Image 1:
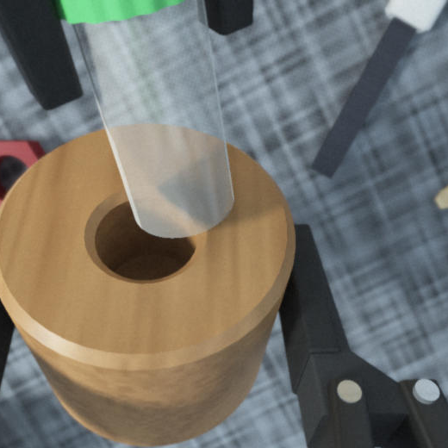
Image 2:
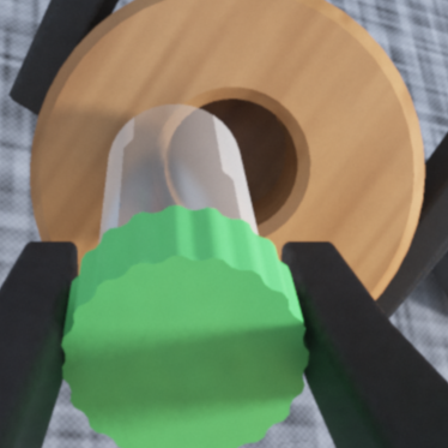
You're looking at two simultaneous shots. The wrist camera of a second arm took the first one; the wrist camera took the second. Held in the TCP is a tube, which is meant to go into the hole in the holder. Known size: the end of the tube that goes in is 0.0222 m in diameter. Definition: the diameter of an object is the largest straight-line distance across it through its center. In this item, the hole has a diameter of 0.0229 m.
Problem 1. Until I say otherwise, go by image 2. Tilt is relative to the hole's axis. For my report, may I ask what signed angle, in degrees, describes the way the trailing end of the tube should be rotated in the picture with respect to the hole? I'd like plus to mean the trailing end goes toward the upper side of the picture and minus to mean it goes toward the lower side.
+15°
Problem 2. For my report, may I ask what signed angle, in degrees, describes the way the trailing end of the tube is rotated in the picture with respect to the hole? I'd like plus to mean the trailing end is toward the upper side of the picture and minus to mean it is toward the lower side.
-15°
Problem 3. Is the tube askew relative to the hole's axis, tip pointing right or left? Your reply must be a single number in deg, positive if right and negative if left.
-3
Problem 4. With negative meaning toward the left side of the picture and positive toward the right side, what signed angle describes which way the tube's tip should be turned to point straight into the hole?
+3°
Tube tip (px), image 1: [184, 206]
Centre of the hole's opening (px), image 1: [145, 231]
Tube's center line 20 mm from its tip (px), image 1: [165, 127]
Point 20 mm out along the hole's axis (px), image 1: [140, 166]
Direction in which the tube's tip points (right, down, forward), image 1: [0.18, 0.71, 0.68]
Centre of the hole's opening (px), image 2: [231, 167]
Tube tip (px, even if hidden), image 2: [174, 166]
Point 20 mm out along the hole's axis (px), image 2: [234, 184]
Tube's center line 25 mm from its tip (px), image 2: [177, 233]
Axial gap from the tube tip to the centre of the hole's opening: 3 mm
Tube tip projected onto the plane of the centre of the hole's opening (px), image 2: [174, 164]
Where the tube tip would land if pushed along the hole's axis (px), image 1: [184, 215]
